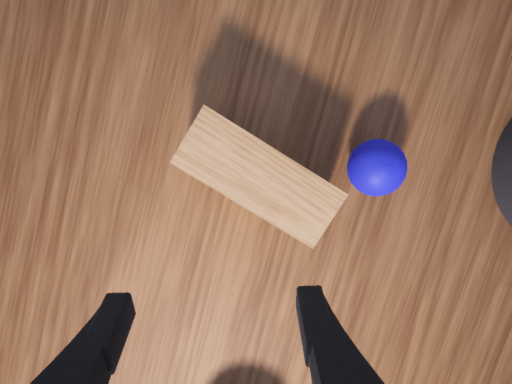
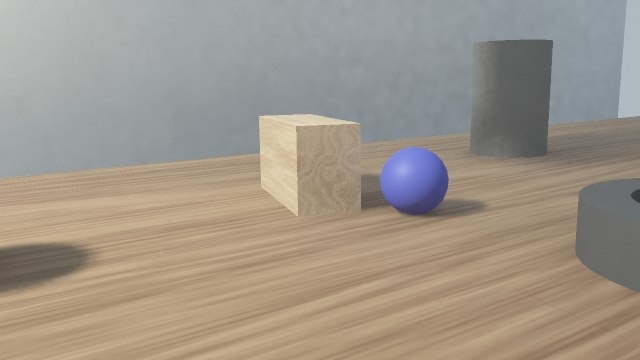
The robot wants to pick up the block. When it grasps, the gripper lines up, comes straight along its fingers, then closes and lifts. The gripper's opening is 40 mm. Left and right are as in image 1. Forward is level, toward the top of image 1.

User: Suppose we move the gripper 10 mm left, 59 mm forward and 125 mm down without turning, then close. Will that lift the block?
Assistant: No
